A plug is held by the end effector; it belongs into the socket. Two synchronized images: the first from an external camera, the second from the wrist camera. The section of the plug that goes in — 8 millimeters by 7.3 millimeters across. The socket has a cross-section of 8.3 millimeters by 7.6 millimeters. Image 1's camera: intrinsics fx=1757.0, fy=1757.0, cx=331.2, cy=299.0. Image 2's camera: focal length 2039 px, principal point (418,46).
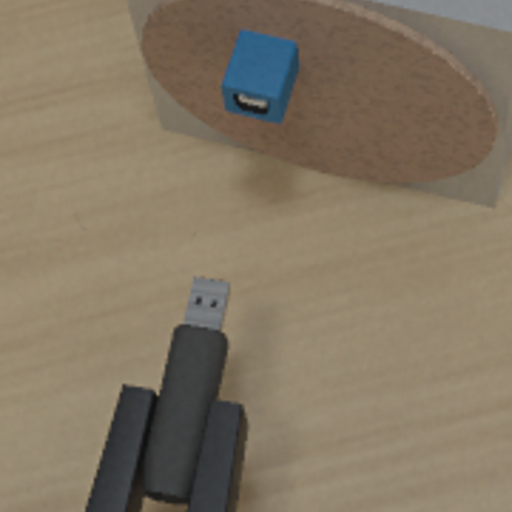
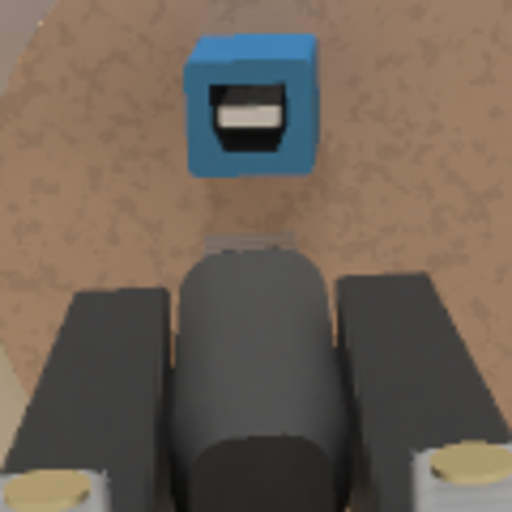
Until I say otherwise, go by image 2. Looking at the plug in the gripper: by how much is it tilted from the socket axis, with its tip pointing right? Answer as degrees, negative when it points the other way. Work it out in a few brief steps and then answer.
Tip at (251,271)
30 mm back along its center line: (257,392)
If it were straight, that would be at (220,393)
The difference has a component of 37.3 px right
At about 13.56 px/mm, that's 37.3 / 13.56 = 2.8 mm
Its tail end leans asin(2.8 / 30) = 5° that way, so its tip points left
=> -5

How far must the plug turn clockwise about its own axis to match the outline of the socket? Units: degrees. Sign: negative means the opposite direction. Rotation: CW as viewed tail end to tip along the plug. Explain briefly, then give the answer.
Across its tip, its midline runs from (206,274) to (297,269)
Matched to the socket, that would run from (206,274) to (297,269)
So it's rolled about 0°
=> 0

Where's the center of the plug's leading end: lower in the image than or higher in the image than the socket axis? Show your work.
Tip at (251,271), socket at (249,118)
Gap along the axis ≈ 43.0 mm
Pushed straight in, it lands at (282,154)
Its miss has a component of 35.6 px toward the bottom of the picture
Scale that way ≈ 8.88 px/mm
Offset = 35.6 / 8.88 = 4.0 mm
=> Lower

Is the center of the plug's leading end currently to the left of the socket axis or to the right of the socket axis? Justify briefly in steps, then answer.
Tip at (251,271), socket at (249,118)
Gap along the axis ≈ 43.0 mm
Pushed straight in, it lands at (282,154)
Its miss has a component of 32.9 px right
Scale that way ≈ 9.21 px/mm
Offset = 32.9 / 9.21 = 3.6 mm
=> Right

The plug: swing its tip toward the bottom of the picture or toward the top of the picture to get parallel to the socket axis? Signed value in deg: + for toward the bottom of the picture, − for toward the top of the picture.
0
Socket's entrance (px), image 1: (251,105)
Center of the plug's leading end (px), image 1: (213,284)
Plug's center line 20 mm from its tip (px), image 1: (194,368)
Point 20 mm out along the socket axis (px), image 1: (226,182)
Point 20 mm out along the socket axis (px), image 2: (233,163)
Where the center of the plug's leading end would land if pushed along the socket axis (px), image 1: (267,116)
